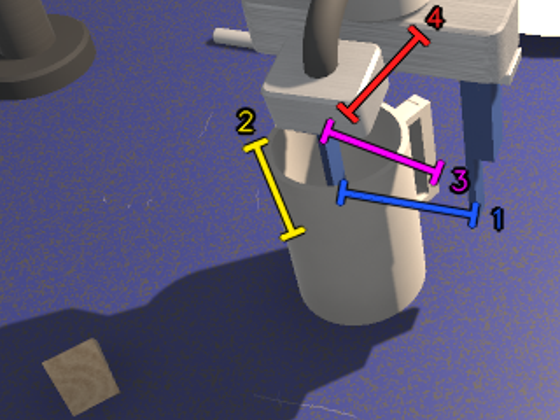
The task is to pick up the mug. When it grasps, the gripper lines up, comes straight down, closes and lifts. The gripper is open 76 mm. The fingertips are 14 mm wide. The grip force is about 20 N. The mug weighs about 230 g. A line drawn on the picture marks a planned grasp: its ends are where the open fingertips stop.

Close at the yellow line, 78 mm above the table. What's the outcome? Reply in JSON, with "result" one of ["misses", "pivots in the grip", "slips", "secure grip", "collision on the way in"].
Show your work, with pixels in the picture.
Open fingertips: (255, 144) and (292, 233)
Way in: clear.
The fingers overlap it by 27 mm from their tips.
They meet a corner or a slope.
That's too steep for friction to hold.
Answer: {"result": "slips"}
